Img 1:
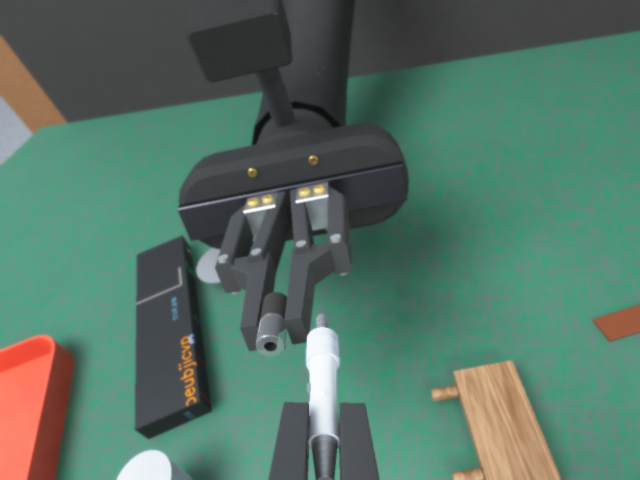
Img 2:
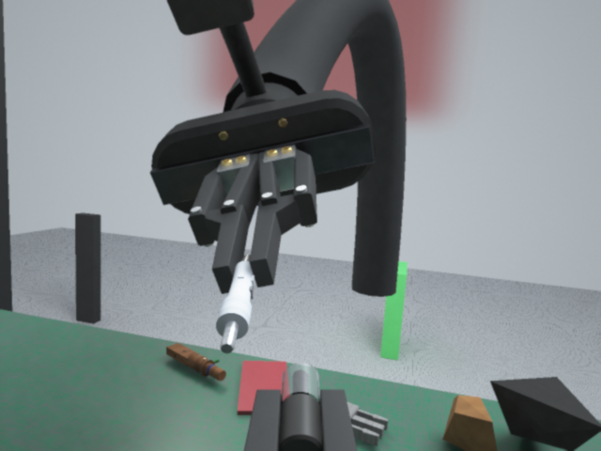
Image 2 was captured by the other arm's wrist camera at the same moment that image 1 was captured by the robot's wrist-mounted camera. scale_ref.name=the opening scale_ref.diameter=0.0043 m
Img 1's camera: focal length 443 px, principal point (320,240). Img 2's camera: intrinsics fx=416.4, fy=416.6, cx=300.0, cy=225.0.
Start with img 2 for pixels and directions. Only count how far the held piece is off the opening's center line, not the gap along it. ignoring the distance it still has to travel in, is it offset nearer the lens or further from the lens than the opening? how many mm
nearer the lens, 6.4 mm

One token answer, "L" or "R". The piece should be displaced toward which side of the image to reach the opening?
R
